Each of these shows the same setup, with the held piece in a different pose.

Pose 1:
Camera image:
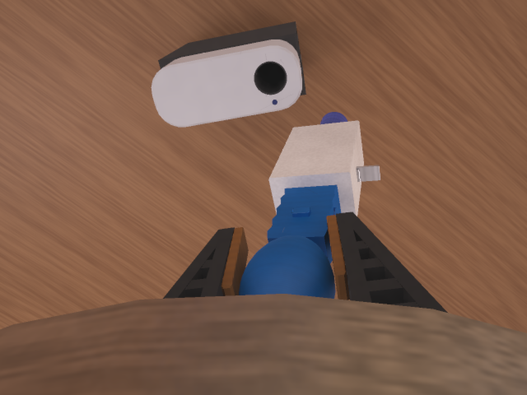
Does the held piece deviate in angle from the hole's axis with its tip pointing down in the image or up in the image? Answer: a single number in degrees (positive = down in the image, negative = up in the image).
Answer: -7
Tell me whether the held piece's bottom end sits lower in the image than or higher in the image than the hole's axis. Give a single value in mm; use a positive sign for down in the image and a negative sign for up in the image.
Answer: 13.7
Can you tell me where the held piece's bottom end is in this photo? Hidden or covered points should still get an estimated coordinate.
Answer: (334, 124)

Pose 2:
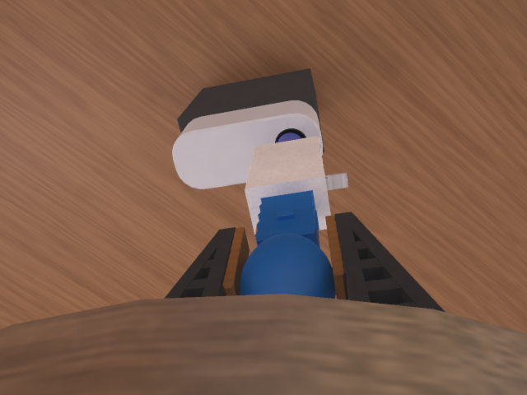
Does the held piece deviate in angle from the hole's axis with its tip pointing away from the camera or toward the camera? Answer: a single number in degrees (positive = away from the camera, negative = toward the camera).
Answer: 0
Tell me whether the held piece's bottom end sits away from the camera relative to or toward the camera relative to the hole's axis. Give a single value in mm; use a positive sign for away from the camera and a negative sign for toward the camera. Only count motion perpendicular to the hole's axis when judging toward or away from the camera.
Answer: -0.1
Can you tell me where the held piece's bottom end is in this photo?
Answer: (290, 145)

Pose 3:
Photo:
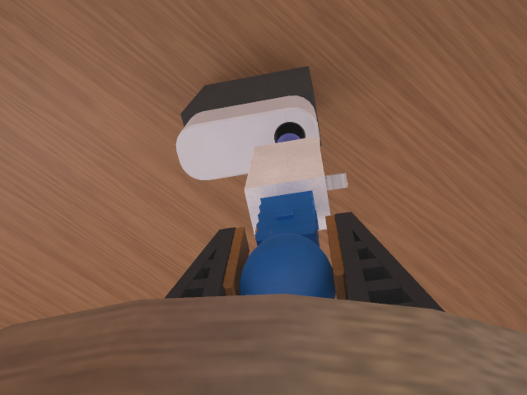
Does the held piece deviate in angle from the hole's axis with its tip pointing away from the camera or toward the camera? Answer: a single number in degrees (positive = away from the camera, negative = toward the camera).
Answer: 0
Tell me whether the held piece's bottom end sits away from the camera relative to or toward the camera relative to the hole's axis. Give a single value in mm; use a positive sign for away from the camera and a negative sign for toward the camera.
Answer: 0.0
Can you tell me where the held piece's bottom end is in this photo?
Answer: (289, 145)

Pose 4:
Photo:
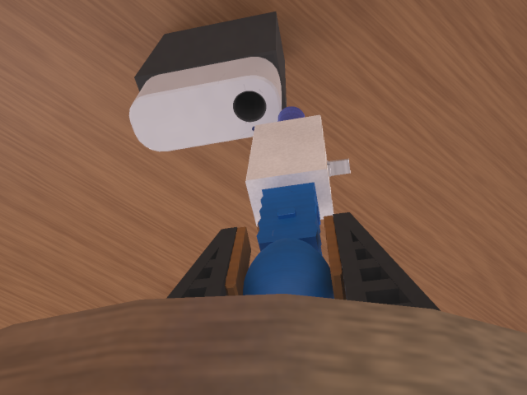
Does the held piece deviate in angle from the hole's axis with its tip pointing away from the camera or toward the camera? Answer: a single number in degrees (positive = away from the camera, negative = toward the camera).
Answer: 2
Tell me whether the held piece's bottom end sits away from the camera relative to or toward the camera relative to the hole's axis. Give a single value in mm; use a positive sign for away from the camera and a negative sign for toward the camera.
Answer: 2.0
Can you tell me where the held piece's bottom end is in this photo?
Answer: (291, 118)

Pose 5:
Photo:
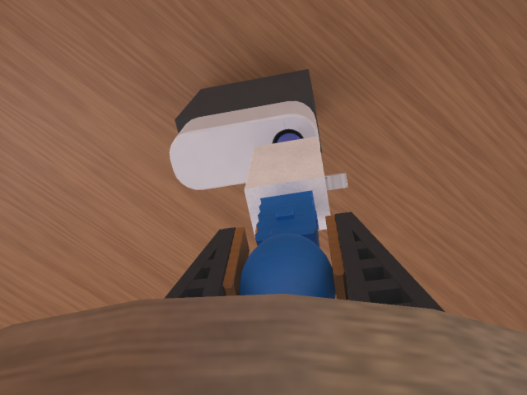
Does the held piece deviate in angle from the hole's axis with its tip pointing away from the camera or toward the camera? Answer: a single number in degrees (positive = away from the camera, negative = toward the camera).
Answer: 0
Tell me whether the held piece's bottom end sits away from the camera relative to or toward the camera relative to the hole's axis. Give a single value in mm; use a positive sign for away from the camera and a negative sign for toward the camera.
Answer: -0.1
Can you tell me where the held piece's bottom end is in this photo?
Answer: (289, 145)
